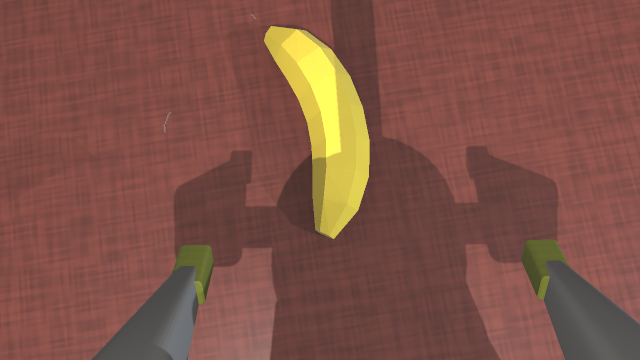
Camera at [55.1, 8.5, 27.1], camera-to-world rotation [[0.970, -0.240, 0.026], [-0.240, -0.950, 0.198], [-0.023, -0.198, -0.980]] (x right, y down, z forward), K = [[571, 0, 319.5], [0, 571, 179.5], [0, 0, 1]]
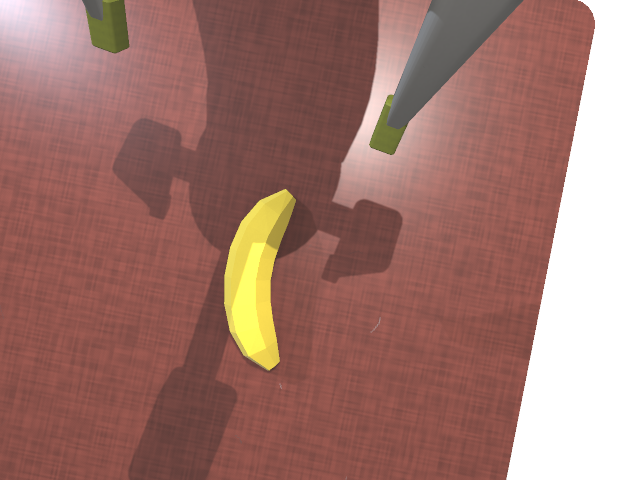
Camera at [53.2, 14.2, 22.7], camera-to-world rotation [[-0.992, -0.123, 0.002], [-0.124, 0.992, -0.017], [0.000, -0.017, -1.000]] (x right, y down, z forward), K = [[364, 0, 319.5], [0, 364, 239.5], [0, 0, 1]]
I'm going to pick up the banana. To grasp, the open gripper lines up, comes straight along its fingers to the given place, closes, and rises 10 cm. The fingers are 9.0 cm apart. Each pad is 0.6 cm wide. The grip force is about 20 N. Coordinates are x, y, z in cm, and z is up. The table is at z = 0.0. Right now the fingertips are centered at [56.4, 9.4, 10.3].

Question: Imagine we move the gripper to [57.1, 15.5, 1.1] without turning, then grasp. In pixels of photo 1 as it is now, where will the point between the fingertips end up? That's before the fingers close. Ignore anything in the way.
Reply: [337, 136]

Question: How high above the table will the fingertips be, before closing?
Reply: 1.1 cm

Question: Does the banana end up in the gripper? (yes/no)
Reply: yes
